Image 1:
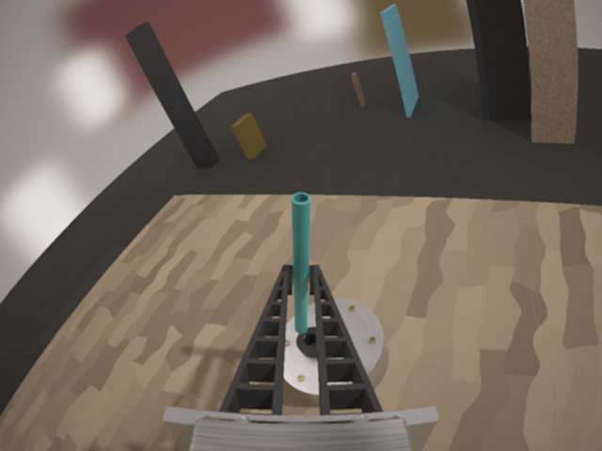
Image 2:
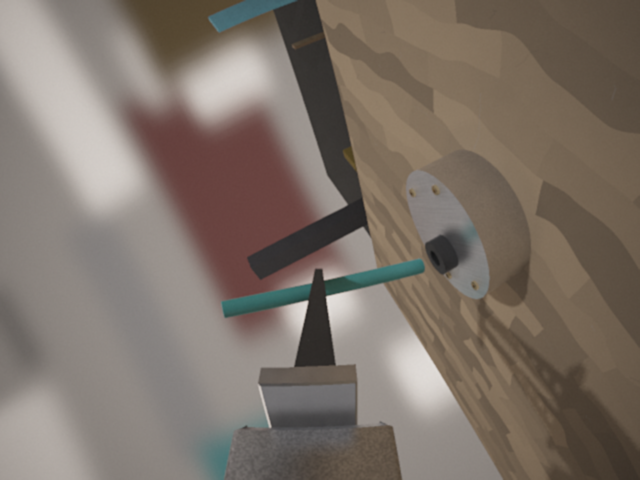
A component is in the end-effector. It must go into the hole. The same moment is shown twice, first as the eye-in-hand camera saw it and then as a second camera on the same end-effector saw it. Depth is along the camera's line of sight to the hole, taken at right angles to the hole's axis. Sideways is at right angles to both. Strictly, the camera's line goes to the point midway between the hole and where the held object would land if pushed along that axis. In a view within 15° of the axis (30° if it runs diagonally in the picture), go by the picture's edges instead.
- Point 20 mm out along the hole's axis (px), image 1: [300, 324]
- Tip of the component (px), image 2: [420, 265]
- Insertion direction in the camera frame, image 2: [0.89, -0.46, 0.06]
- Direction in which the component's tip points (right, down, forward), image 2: [0.95, -0.18, 0.25]
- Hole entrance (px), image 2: [434, 258]

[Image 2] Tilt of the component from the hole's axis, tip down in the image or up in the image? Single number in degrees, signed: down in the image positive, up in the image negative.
13.6

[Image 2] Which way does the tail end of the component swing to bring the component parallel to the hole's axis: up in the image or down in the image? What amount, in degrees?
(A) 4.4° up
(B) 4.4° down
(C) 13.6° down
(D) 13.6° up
C
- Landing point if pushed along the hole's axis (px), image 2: [431, 259]

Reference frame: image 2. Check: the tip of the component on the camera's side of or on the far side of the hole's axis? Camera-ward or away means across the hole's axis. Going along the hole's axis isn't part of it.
Far side

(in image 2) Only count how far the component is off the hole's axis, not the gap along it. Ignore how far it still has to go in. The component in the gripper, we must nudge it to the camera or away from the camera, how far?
To the camera, 6.7 mm.
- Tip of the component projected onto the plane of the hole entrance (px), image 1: [304, 333]

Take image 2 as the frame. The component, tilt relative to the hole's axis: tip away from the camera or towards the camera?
Away

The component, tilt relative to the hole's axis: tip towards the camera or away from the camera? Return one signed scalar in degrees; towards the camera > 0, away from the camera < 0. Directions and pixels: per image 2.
-14.5
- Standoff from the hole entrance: 7.5 mm
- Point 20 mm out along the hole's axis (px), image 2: [405, 275]
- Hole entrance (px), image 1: [309, 339]
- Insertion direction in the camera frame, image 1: [0.34, 0.73, 0.60]
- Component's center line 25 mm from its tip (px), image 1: [300, 308]
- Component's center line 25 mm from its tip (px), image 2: [382, 275]
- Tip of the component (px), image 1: [300, 328]

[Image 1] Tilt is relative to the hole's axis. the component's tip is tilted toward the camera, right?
no
